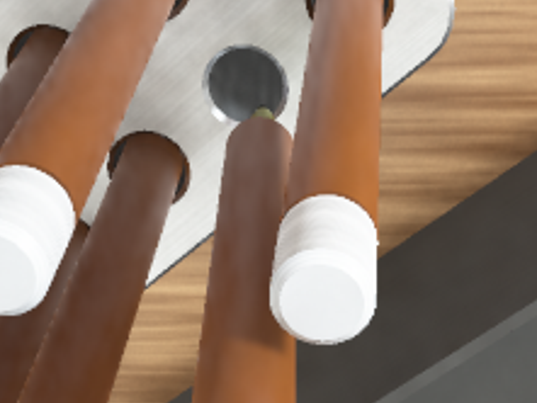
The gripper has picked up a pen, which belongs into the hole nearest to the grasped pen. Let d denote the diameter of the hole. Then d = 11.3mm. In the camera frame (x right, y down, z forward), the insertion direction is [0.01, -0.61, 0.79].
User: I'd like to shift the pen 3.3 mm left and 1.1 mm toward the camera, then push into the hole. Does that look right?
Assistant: No. Tilt the pen's tail end 2° left and 4° away from the camera, pivoting on its leading end. Then make that move, and guide it straight in.

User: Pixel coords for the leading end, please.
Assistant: (263, 107)

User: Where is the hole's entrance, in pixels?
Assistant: (245, 88)

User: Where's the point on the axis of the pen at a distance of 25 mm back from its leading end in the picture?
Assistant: (259, 164)

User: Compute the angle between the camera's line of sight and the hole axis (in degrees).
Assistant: 20

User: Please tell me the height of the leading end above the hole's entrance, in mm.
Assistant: 2.6

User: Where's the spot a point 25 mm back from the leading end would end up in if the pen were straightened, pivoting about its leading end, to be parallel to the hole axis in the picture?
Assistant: (249, 174)

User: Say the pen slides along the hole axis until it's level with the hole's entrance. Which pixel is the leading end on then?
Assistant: (265, 101)

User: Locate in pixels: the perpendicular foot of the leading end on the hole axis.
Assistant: (243, 94)

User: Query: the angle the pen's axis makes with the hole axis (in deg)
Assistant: 5
